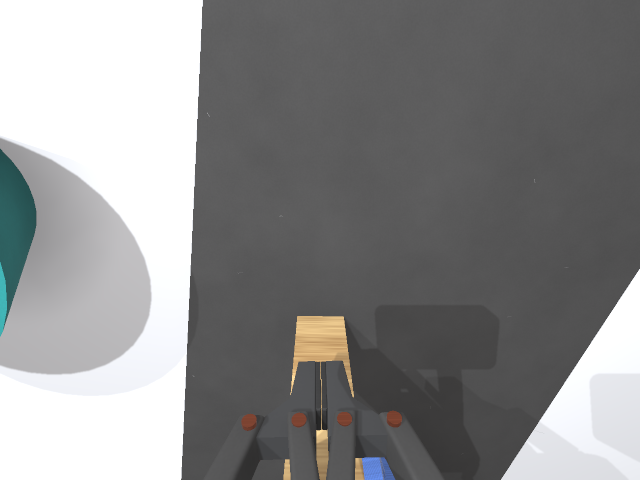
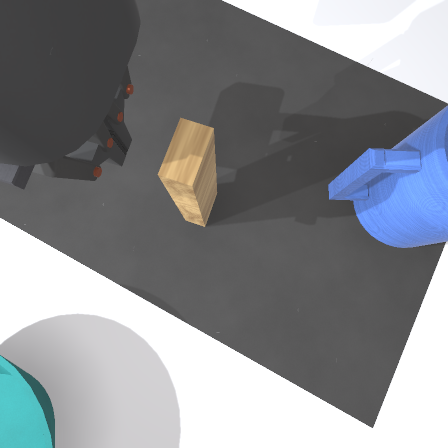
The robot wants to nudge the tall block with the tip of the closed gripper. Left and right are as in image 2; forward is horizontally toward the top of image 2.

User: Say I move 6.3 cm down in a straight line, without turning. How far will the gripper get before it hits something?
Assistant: All the way
